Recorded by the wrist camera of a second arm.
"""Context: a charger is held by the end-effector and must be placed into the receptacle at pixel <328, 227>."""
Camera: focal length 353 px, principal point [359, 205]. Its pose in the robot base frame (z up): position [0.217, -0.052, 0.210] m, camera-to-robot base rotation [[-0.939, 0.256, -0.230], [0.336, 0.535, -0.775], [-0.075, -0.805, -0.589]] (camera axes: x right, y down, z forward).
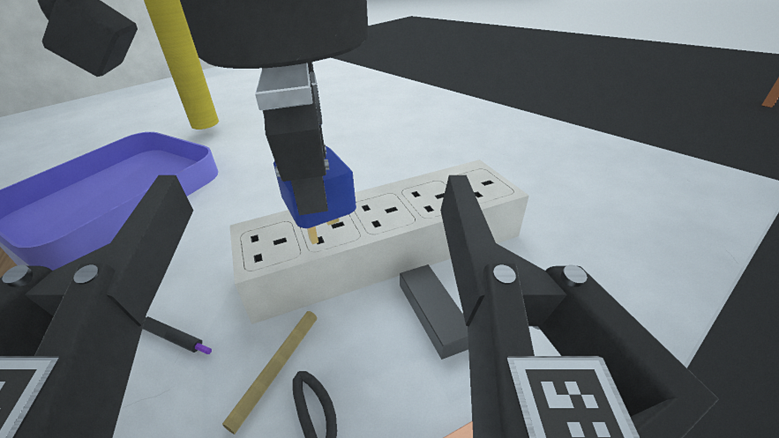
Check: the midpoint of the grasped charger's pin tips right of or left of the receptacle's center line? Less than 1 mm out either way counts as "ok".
left
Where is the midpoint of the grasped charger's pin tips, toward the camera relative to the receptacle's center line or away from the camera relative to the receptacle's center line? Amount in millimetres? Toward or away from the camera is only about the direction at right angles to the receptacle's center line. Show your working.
Tip at [322, 226], receptacle at [328, 227]
Gap along the axis ≈ 23.7 mm
Pushed straight in, it lands at [326, 252]
Its miss has a component of 24.4 px toward the camera
Scale that way ≈ 0.92 px/mm
Offset = 24.4 / 0.92 = 26.5 mm
=> 26.5 mm toward
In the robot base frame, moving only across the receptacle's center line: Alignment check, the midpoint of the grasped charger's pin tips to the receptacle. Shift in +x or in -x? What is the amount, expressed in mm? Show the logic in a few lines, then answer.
Move right ≈ 4.0 mm, along [-0.99, 0.16, 0.00]
Move away from the camera ≈ 26.6 mm, along [-0.16, -0.99, 0.00]
x: 4.0 × -0.99 + 26.6 × -0.16 = -8.2 mm
=> 8.2 mm -x
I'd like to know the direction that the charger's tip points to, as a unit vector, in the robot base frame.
[0.00, 0.00, -1.00]
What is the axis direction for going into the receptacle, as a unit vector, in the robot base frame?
[0.00, 0.00, -1.00]
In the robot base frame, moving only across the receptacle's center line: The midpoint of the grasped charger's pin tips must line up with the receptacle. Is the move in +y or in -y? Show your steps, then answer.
Move right ≈ 4.0 mm, along [-0.99, 0.16, 0.00]
Move away from the camera ≈ 26.6 mm, along [-0.16, -0.99, 0.00]
y: 4.0 × 0.16 + 26.6 × -0.99 = -25.7 mm
=> -y
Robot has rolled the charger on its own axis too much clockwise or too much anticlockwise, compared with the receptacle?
anticlockwise
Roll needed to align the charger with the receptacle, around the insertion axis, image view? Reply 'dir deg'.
cw 6
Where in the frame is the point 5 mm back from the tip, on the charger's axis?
[320, 220]
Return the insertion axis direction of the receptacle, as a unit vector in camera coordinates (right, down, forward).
[0.08, 0.80, 0.59]
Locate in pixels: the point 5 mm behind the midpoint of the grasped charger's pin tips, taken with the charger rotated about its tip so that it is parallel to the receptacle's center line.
[320, 220]
